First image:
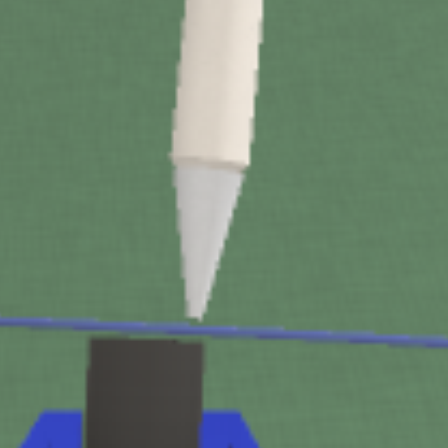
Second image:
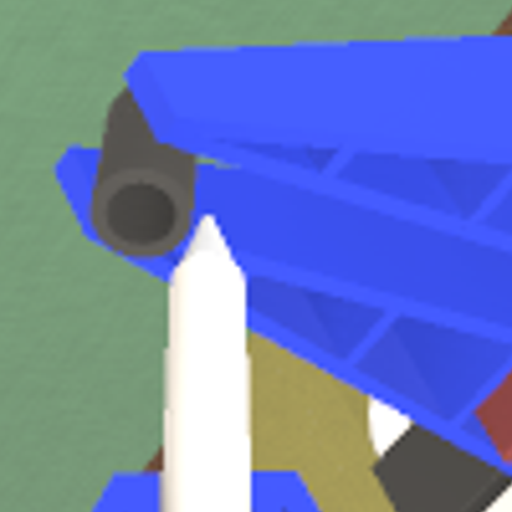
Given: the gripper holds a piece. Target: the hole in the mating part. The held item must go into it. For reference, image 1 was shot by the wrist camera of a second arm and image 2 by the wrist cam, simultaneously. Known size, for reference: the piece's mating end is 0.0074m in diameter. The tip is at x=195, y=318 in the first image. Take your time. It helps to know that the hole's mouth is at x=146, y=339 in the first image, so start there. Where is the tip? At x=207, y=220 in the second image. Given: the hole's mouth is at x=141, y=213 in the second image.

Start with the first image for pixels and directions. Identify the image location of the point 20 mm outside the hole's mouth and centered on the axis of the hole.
x=154, y=151
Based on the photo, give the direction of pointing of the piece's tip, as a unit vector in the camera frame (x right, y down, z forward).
[-0.10, 0.97, -0.22]
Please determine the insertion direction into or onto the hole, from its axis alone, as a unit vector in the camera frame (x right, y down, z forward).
[-0.04, 0.97, -0.22]
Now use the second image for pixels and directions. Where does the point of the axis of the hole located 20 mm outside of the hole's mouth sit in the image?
x=129, y=303
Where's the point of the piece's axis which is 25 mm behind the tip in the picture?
x=207, y=327
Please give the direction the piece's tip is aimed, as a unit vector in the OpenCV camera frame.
[0.00, -0.36, 0.93]
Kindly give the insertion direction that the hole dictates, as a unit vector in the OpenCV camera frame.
[0.03, -0.40, 0.92]
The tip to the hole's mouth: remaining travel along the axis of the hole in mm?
2 mm
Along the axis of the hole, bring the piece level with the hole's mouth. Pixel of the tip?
x=208, y=211
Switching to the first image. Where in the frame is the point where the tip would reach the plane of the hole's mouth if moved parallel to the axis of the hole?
x=194, y=341
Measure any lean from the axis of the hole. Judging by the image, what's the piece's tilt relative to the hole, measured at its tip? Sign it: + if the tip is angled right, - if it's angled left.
-3°
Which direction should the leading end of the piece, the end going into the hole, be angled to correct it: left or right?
right
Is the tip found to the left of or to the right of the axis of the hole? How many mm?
Right, 5 mm
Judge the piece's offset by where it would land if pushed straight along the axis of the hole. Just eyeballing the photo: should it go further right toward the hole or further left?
It should go further left.
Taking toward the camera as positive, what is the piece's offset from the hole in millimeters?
6 mm
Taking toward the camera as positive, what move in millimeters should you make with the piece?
-6 mm
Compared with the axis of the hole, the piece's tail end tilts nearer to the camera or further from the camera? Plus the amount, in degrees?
0 degrees
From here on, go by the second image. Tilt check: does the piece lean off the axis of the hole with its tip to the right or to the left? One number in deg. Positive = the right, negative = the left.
-2
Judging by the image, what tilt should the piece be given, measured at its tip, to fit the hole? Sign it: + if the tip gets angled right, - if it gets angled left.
2°
